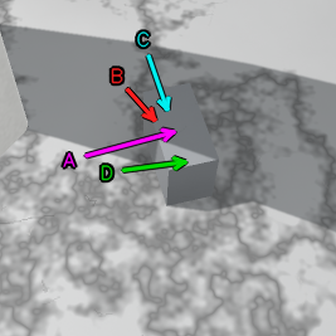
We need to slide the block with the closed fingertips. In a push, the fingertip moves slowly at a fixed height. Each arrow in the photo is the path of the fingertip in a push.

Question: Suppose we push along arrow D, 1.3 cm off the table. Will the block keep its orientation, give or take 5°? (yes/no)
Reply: no
